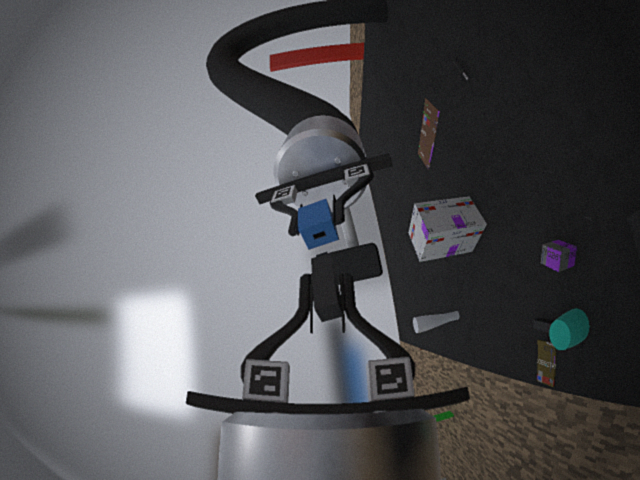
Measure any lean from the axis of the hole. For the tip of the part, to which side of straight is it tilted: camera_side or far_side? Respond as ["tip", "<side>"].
["tip", "far_side"]
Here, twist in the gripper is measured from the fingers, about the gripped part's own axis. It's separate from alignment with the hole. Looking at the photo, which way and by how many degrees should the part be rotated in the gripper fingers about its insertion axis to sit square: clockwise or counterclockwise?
clockwise, 18°
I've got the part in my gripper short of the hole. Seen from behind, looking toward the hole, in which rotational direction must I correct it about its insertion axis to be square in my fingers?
Clockwise
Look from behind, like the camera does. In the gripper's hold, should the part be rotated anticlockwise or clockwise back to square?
It should be rotated clockwise by 18 degrees.
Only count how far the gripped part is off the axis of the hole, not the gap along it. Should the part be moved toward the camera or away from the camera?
toward the camera
